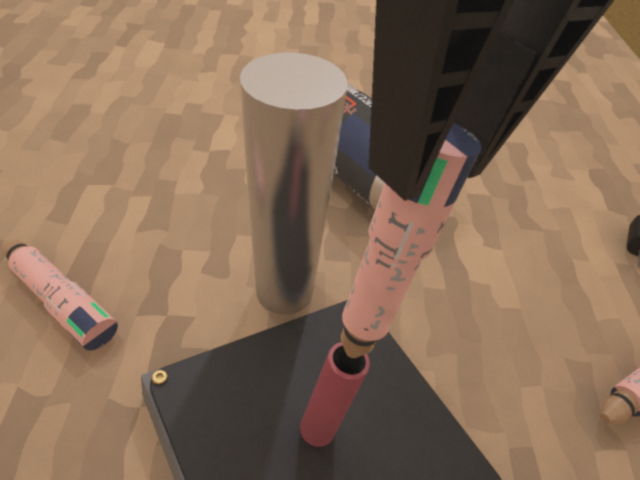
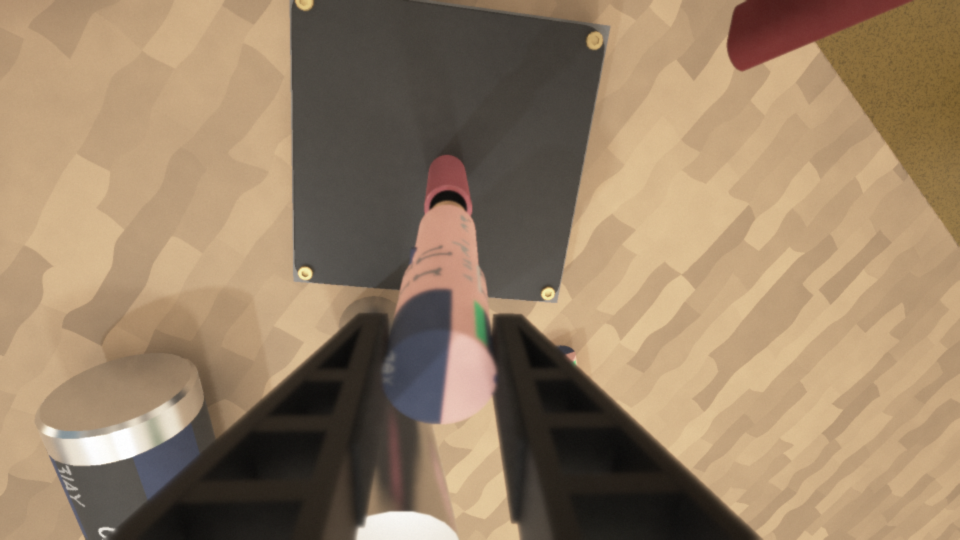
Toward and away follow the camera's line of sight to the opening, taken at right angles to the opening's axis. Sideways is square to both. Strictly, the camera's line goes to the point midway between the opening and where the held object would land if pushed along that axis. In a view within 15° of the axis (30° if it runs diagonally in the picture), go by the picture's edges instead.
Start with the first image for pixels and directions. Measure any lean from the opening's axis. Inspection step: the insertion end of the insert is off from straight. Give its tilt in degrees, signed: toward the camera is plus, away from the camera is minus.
2°
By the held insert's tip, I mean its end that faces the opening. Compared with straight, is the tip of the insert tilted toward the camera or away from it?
The tip is tilted 2° toward the camera.
